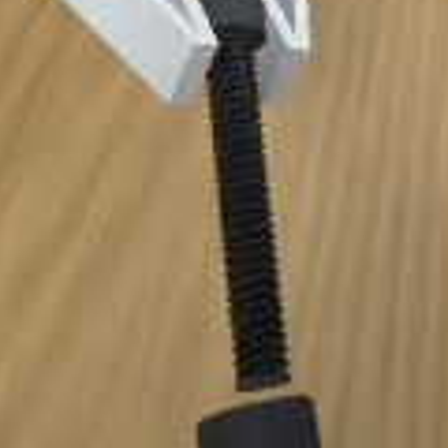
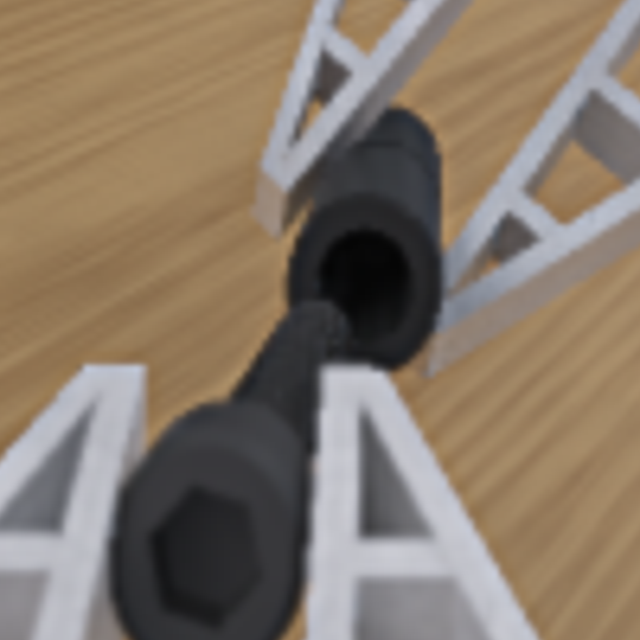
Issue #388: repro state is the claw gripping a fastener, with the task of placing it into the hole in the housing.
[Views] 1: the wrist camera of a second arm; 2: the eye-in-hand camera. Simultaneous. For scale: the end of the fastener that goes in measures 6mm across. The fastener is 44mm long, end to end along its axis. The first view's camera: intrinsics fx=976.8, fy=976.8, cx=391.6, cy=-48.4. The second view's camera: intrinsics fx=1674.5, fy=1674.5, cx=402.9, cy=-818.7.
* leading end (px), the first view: (263, 386)
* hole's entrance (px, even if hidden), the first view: (254, 409)
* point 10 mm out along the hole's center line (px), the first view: (238, 301)
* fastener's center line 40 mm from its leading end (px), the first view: (226, 30)
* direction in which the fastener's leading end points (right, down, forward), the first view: [0.18, 0.86, -0.49]
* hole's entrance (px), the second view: (364, 285)
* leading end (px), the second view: (312, 350)
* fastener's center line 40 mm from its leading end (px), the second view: (220, 526)
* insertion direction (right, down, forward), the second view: [0.02, 0.40, 0.92]
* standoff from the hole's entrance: 2.3 mm
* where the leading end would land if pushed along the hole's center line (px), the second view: (315, 342)
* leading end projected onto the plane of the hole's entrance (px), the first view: (267, 411)

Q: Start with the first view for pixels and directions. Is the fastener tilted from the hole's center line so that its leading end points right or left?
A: left

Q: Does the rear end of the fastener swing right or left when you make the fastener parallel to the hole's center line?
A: left

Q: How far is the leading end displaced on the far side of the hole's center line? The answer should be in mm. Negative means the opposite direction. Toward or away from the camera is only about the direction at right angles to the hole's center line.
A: 4.6

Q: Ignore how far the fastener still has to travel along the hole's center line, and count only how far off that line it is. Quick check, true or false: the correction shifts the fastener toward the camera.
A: True

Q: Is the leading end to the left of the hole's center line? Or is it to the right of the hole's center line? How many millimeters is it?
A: right, 1.2 mm

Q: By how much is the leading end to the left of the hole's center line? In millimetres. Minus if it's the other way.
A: -1.2

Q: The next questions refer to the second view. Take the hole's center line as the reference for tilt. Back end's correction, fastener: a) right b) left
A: a

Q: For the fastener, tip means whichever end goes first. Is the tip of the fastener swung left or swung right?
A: It's swung right.
